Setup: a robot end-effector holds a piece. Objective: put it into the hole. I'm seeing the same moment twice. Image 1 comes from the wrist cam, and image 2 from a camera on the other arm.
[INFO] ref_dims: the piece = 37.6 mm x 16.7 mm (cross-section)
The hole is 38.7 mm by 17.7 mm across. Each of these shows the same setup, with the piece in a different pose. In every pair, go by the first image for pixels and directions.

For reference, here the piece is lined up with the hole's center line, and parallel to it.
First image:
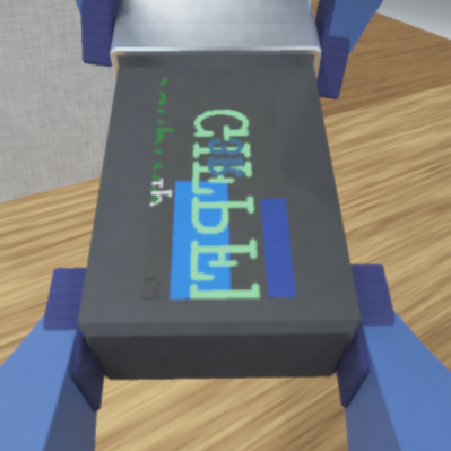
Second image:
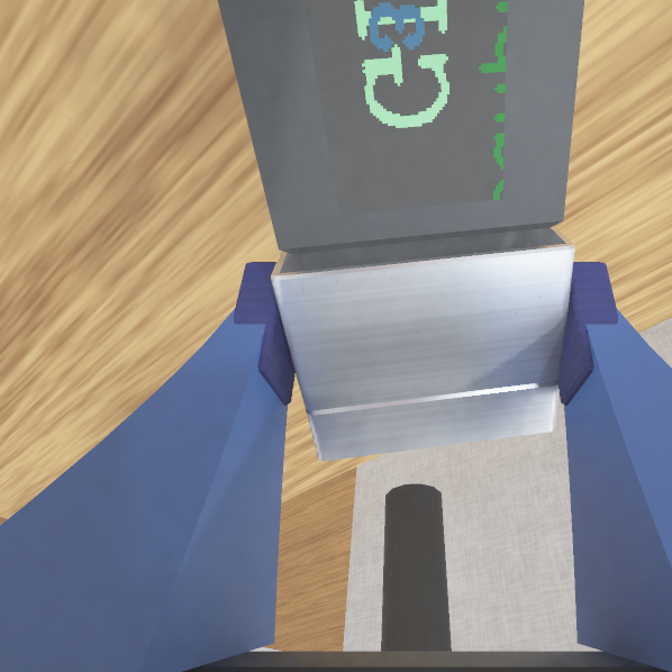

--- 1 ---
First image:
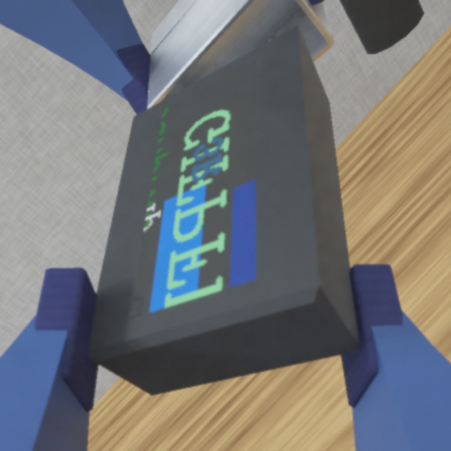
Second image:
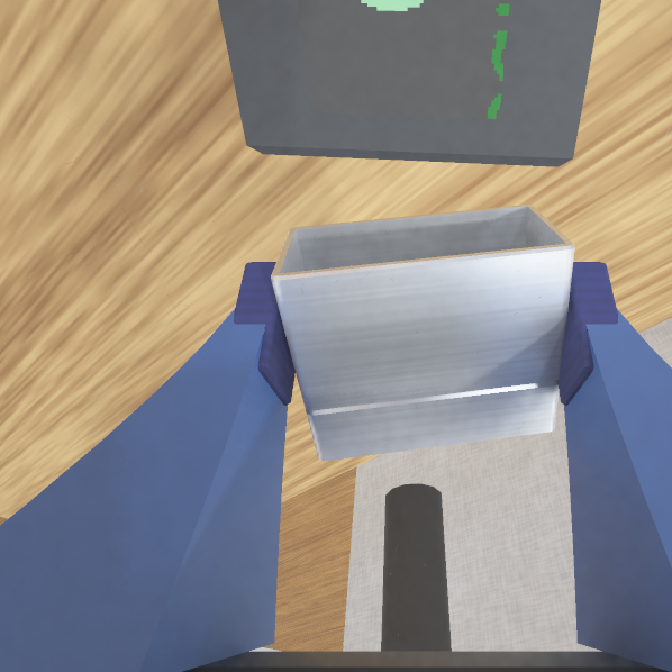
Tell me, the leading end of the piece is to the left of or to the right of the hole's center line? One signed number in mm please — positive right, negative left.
-2
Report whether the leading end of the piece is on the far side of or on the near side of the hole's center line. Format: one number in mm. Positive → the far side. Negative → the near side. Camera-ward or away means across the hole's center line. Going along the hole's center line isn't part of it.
-2
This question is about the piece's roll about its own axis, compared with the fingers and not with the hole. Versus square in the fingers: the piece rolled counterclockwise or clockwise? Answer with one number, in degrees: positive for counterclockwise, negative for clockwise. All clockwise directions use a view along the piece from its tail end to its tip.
+30
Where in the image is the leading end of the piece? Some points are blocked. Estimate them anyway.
(229, 105)
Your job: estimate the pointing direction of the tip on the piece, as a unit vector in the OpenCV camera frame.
[0.03, -0.86, 0.50]

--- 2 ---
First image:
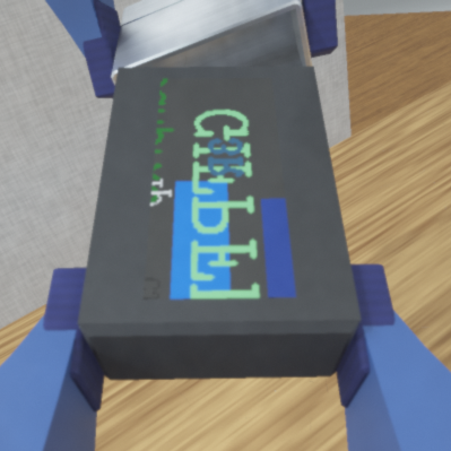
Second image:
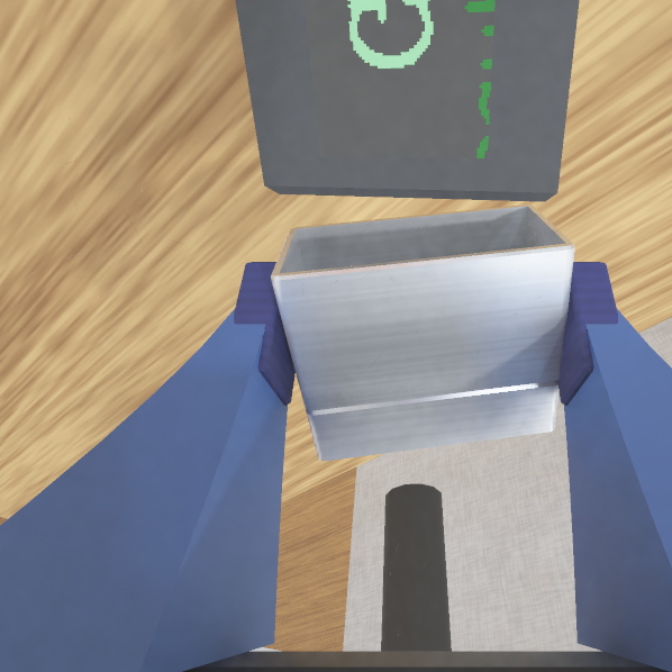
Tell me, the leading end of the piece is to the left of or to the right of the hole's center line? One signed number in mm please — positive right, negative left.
0
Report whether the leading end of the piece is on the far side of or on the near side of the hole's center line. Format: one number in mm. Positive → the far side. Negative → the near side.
0
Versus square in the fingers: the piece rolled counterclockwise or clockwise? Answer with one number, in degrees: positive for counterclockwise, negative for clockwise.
0
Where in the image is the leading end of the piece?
(216, 102)
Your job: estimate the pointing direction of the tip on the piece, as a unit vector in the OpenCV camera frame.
[-0.02, -0.87, 0.49]

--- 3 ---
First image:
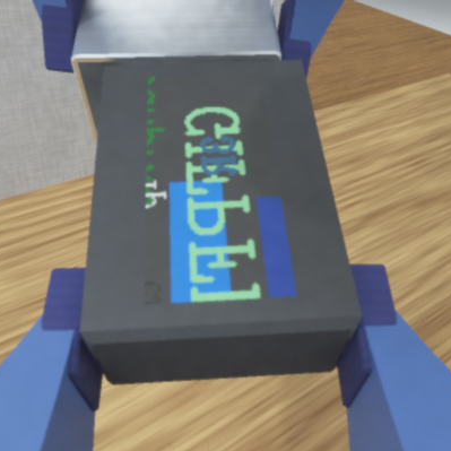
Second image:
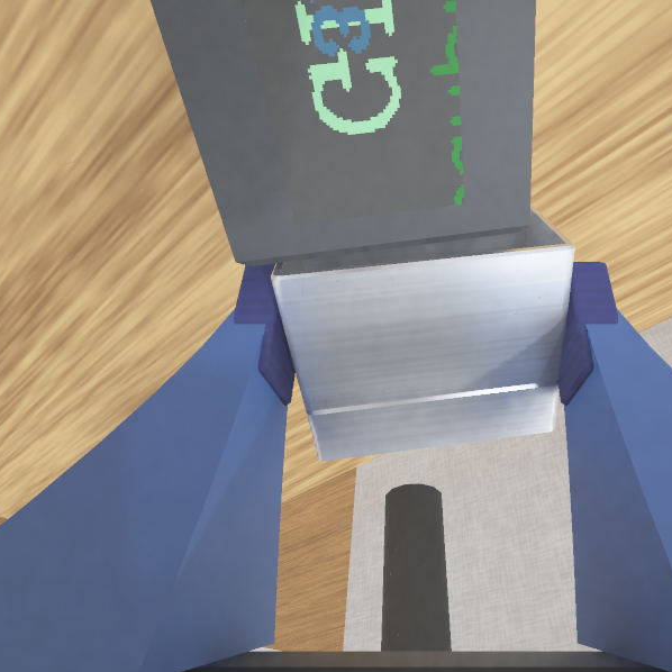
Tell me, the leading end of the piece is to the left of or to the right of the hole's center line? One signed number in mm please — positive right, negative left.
+5
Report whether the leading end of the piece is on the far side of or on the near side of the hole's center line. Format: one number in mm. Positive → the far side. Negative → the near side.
-2
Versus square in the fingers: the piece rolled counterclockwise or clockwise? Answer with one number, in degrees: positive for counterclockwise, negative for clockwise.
0
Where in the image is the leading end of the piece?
(204, 99)
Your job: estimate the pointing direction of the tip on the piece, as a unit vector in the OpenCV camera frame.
[-0.07, -0.88, 0.47]
